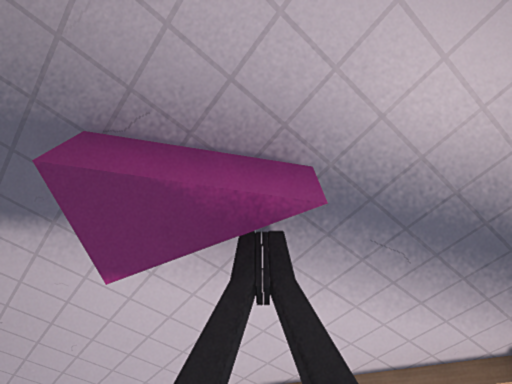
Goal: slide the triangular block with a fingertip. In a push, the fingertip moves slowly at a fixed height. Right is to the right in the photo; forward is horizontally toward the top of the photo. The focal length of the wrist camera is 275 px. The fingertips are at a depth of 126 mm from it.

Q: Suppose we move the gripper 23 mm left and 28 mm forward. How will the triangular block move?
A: It slides, and turns counterclockwise by about 20° (seen from above).

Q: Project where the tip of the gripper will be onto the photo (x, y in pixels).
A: (206, 186)

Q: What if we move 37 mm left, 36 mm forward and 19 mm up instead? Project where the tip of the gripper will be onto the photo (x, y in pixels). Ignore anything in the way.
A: (152, 191)
